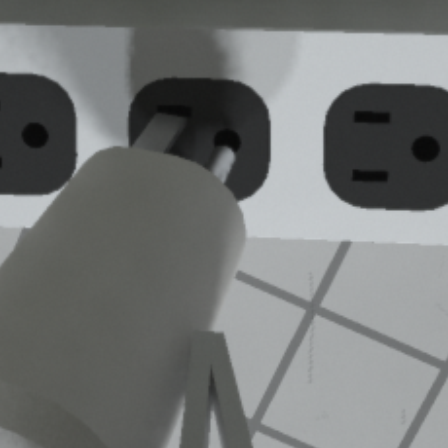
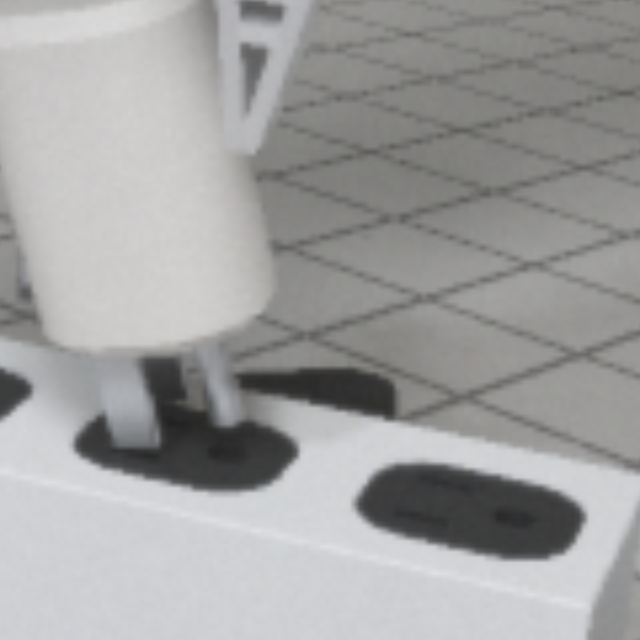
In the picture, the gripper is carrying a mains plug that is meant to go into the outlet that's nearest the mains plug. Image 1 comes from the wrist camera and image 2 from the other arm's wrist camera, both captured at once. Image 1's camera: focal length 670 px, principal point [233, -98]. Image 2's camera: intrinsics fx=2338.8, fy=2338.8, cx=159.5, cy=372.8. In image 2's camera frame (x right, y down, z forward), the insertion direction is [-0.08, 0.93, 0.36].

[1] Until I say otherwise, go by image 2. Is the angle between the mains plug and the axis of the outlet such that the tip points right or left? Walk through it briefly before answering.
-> Tip at [189, 423]
50 mm back along its center line: [105, 86]
If it were straight, that would be at [222, 71]
The difference has a component of 114.2 px left
At about 7.69 px/mm, that's 114.2 / 7.69 = 14.9 mm
Its rear end leans asin(14.9 / 50) = 17° that way, so its tip points right
=> Right

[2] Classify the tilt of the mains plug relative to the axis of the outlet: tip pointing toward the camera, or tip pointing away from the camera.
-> Away
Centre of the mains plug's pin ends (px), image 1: [196, 148]
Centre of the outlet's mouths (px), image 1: [198, 141]
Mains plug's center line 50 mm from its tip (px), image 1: [62, 377]
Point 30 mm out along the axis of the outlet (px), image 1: [178, 229]
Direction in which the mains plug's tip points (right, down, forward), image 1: [0.31, -0.28, 0.91]
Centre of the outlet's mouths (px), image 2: [187, 445]
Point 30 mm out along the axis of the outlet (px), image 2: [206, 240]
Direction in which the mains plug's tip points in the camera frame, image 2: [0.22, 0.88, 0.42]
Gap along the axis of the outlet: 3.3 mm
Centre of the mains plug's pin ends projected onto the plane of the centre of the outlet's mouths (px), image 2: [186, 445]
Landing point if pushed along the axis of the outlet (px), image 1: [198, 140]

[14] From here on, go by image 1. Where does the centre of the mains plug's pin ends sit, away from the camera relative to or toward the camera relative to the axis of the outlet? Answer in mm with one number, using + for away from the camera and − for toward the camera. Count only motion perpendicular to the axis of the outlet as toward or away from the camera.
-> 0.0
